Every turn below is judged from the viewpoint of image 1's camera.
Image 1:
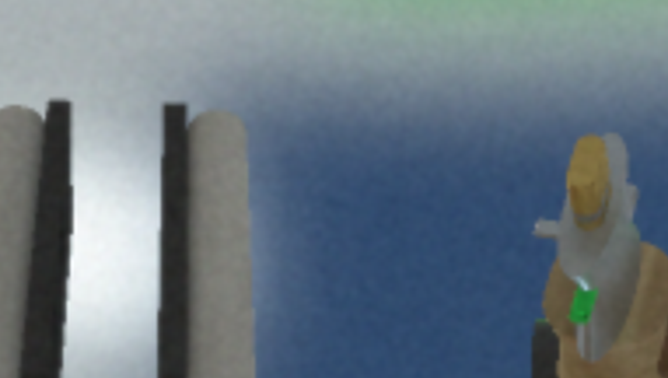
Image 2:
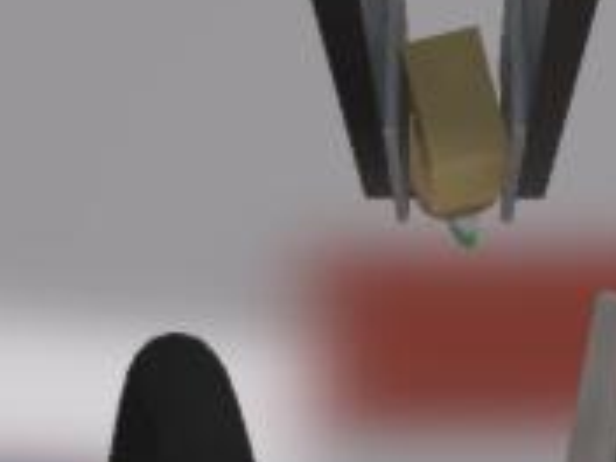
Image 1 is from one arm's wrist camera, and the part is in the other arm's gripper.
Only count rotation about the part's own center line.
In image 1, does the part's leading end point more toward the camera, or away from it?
Toward
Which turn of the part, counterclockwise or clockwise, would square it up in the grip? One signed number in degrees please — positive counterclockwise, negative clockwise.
14
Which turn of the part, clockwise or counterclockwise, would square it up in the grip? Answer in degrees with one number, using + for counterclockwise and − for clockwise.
14
